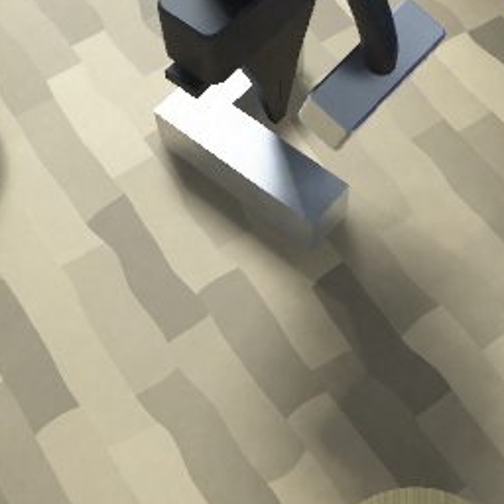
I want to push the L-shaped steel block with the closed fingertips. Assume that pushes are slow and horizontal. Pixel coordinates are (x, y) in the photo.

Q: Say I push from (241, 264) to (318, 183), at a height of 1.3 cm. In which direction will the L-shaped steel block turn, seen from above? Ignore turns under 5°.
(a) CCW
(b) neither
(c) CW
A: a
